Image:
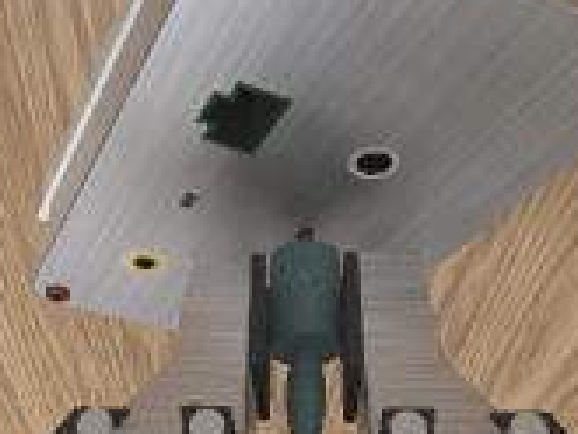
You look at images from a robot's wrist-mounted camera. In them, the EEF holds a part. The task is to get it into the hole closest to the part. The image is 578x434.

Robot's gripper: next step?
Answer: It's lined up and straight, so push it straight in.
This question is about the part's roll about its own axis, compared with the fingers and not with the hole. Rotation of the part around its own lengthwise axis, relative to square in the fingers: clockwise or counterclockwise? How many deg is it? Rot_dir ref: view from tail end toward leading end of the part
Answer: Hard to tell from this view: probably between 39° clockwise and 21° counterclockwise. A closer look or another angle would help.
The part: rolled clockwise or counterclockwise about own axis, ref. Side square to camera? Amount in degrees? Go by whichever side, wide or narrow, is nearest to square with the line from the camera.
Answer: Hard to tell from this view: probably between 49° clockwise and 11° counterclockwise. I'd look again from closer, or from another side.
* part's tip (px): (304, 235)
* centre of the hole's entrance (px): (304, 234)
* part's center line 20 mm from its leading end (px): (305, 339)
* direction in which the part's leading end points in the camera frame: [0.05, -0.79, 0.61]
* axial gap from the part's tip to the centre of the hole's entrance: 0.2 mm
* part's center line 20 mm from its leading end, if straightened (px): (306, 339)
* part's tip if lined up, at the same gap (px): (304, 235)
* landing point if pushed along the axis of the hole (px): (304, 234)
